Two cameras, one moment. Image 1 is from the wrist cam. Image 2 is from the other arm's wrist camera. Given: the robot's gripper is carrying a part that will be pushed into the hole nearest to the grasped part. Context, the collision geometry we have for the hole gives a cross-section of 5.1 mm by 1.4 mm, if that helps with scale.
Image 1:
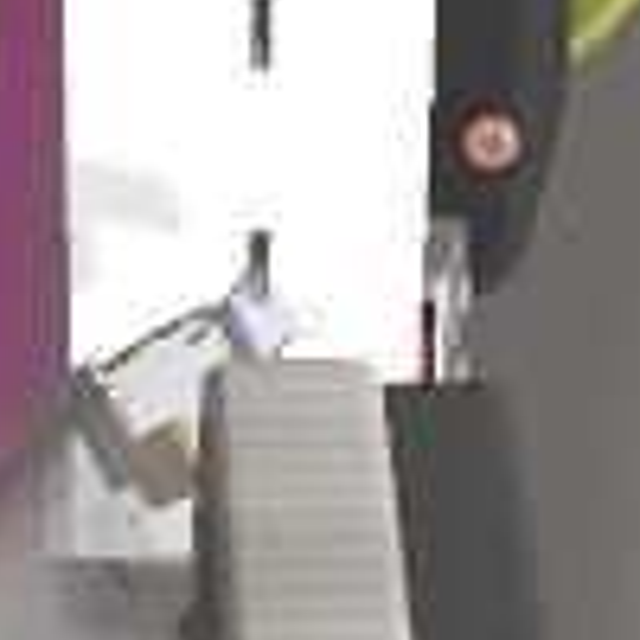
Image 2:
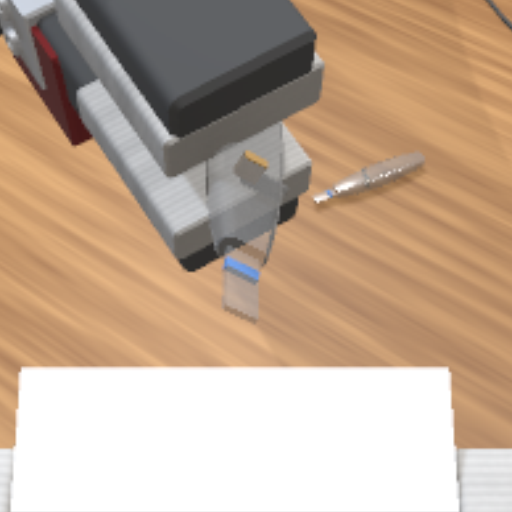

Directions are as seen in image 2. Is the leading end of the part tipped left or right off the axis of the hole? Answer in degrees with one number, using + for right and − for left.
-1.4
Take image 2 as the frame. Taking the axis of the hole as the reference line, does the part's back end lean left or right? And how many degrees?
Right, 1.4°
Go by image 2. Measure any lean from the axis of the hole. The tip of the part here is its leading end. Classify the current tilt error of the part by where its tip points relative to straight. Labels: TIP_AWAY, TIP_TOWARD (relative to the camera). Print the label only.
TIP_TOWARD
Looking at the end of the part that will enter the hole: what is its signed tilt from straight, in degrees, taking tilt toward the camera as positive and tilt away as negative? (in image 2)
19.7°
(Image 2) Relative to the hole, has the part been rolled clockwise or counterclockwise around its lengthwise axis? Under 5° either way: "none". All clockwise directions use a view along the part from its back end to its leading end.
Counterclockwise
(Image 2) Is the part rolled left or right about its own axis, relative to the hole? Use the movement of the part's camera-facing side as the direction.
Right
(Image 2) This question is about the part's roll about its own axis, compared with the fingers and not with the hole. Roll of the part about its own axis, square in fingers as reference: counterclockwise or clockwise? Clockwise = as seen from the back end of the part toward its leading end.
Counterclockwise
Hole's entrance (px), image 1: (257, 267)
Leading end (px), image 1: (275, 297)
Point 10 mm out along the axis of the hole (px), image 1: (272, 325)
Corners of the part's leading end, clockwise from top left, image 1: (250, 266), (263, 260), (300, 327), (287, 333)
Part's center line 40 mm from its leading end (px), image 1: (54, 587)
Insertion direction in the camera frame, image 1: [-0.04, -0.42, 0.91]
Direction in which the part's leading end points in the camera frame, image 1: [0.30, -0.38, 0.87]
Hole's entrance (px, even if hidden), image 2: (218, 406)
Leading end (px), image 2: (240, 314)
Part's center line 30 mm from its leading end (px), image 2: (244, 165)
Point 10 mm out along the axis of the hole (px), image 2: (219, 328)
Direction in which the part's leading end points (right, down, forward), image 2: [-0.02, 0.80, -0.60]
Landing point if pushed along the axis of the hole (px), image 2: (240, 406)
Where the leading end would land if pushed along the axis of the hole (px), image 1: (257, 231)
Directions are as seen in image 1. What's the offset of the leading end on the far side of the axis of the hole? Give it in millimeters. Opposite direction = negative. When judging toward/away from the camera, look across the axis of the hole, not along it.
-2
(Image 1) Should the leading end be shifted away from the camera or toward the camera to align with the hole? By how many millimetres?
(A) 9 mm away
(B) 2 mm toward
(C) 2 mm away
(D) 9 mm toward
C
